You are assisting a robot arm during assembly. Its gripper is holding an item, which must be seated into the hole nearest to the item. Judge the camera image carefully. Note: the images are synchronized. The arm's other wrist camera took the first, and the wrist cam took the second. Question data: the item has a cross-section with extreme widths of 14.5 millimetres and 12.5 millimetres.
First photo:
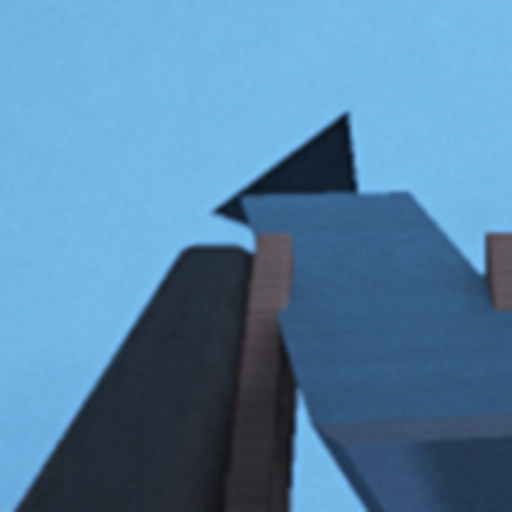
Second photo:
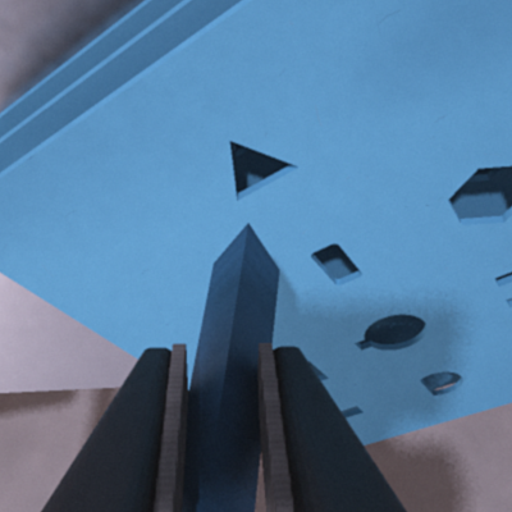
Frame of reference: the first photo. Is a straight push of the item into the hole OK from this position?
No. Swing the item's rear end 8° left and 3° up in the image, pivoting on its tip. Roll it 36° counterclockwise, as seen from its rear end. Shift the item 2.5 mm left. Then slide it straight in.
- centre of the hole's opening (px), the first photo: (308, 202)
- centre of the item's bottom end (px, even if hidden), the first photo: (325, 239)
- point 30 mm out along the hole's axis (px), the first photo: (293, 248)
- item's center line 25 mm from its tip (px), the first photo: (360, 308)
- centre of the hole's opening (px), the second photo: (255, 170)
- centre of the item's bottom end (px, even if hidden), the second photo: (247, 249)
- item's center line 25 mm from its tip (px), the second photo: (233, 342)
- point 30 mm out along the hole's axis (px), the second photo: (260, 268)
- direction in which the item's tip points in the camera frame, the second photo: [0.10, -0.80, 0.59]
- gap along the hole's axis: 24.9 mm
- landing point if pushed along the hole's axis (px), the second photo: (244, 170)
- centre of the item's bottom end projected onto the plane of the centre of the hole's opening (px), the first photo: (333, 202)
